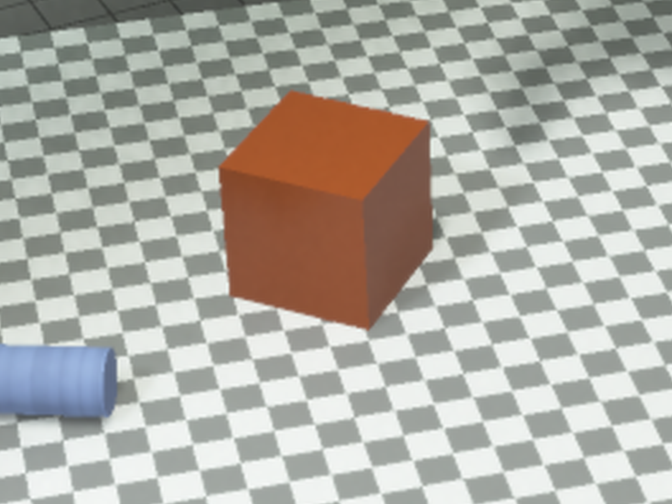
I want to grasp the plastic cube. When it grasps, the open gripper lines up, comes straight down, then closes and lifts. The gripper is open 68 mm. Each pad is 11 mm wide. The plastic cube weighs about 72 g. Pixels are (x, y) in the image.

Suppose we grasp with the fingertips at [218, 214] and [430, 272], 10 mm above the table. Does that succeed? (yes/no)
yes
